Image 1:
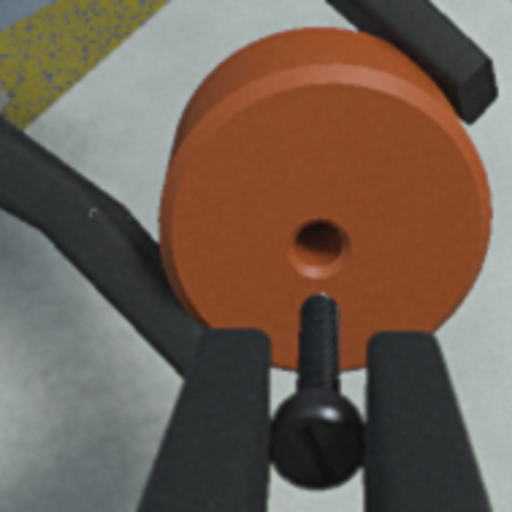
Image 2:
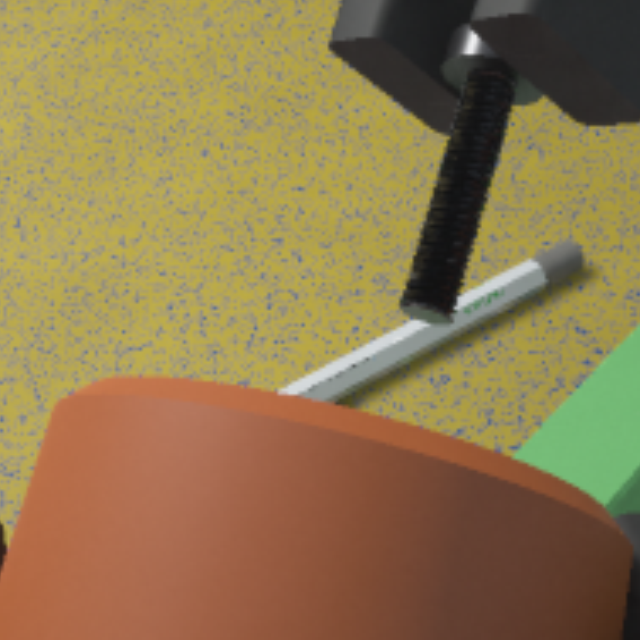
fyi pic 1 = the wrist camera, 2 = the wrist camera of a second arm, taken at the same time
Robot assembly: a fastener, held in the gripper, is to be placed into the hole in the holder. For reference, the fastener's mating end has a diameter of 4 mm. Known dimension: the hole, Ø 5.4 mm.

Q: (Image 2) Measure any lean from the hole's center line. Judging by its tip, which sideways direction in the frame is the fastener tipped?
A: Left
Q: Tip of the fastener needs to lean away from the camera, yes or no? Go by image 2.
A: No
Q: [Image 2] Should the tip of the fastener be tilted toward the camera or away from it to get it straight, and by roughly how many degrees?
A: Toward the camera, 2°
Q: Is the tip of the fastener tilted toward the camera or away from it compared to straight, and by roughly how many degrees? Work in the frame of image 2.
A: Away from the camera, 2°
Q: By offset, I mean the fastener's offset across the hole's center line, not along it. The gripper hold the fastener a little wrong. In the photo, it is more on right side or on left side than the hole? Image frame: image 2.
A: Right side
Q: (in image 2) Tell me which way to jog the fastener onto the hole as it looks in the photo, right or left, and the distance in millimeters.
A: Left, 1.3 millimeters
